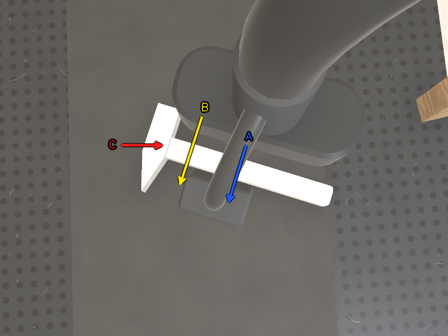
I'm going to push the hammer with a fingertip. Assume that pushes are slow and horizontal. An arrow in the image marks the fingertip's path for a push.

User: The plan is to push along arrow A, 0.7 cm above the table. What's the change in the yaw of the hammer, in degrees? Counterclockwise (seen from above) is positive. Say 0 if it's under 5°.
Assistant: -33
